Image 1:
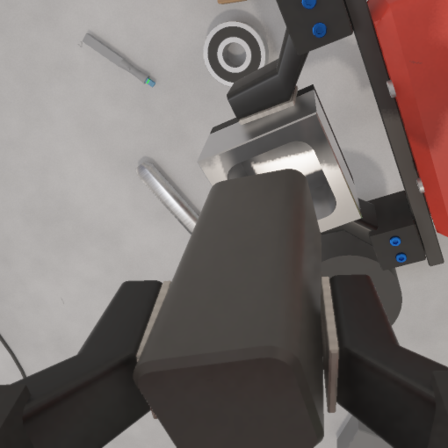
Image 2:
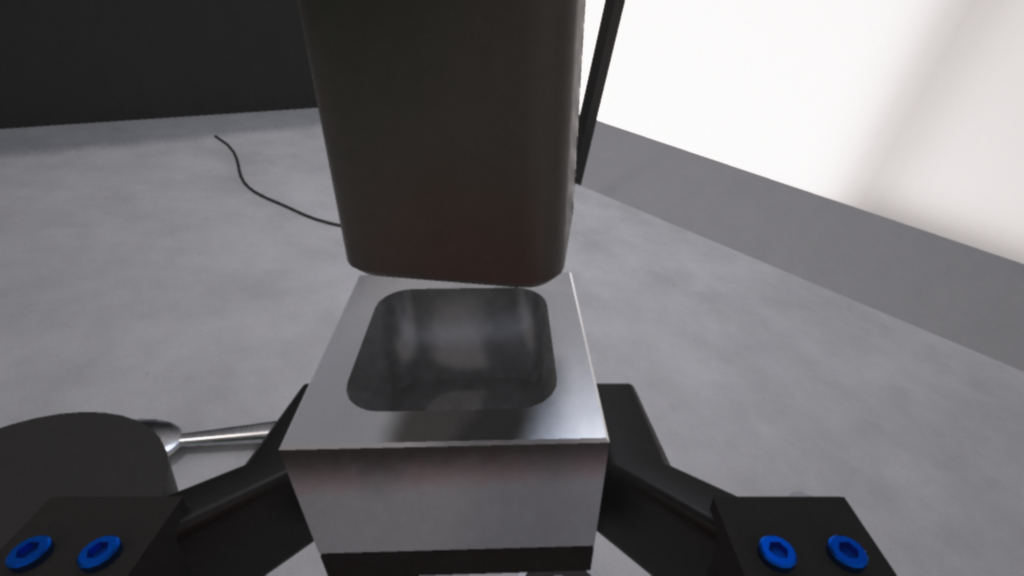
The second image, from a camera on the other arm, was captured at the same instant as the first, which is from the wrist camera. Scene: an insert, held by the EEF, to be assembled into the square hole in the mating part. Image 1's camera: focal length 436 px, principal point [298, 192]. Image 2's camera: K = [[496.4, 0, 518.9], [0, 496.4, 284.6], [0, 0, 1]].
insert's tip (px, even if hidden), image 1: [267, 214]
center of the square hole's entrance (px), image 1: [282, 191]
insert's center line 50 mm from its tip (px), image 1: [239, 366]
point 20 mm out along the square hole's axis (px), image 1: [280, 227]
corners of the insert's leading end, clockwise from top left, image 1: [210, 185], [300, 168], [319, 242], [237, 256]
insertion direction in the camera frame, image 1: [0.00, -0.49, 0.87]
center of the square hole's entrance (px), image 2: [457, 339]
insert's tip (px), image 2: [471, 238]
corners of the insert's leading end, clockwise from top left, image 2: [415, 201], [566, 210], [551, 290], [348, 273]
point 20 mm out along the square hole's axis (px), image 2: [447, 218]
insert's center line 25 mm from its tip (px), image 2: [461, 38]
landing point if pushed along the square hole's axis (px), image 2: [476, 326]
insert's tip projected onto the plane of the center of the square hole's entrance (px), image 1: [269, 188]
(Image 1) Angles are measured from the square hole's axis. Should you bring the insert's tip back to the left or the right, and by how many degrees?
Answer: The left, 2°
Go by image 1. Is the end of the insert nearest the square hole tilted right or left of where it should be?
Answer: right
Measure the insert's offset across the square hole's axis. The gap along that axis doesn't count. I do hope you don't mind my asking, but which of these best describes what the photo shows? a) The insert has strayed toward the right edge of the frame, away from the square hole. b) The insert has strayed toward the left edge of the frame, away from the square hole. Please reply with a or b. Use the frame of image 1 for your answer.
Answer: b
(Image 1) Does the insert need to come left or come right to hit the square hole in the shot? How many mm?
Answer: Right, 4.0 mm
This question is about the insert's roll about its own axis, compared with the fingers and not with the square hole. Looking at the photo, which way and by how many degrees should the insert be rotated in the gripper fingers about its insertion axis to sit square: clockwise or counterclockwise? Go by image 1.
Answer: clockwise, 12°
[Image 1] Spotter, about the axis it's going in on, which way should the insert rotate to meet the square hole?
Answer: Counterclockwise
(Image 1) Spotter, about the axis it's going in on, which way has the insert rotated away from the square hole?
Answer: Clockwise
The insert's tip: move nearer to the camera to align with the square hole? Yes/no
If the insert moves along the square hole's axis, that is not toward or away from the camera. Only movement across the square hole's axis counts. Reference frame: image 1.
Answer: no
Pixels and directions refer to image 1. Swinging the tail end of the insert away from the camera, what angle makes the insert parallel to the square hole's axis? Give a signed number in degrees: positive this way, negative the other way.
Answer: -1
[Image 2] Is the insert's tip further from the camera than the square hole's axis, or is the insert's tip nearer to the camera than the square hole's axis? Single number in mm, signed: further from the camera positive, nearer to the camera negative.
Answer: 2.8
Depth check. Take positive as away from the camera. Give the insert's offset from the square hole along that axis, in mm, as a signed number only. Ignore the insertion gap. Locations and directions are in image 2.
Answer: +2.8
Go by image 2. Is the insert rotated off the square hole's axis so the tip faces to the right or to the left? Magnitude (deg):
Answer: 0°
